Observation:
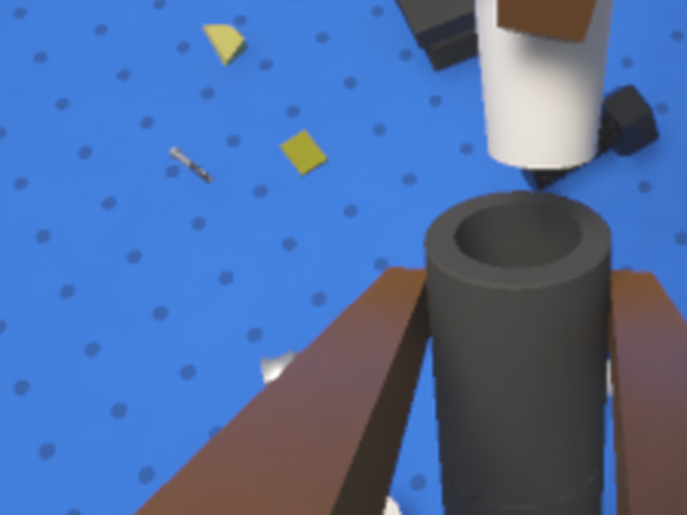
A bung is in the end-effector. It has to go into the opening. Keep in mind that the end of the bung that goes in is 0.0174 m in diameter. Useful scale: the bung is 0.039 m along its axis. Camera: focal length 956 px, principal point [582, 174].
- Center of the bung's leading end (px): [542, 150]
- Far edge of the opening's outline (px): [518, 202]
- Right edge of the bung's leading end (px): [595, 151]
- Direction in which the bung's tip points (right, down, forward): [-0.03, 0.94, 0.34]
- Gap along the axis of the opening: 14.3 mm
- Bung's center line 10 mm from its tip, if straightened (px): [542, 81]
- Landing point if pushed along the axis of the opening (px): [542, 241]
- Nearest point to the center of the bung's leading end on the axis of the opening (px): [517, 143]

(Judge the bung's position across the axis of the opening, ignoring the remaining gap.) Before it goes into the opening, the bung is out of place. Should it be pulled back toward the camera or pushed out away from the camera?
Pushed out

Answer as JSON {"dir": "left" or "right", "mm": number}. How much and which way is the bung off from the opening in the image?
{"dir": "right", "mm": 3.4}

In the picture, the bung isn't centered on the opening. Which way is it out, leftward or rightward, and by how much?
Rightward, 3.4 mm

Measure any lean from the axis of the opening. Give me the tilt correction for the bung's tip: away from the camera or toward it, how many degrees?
Away from the camera, 7.7°
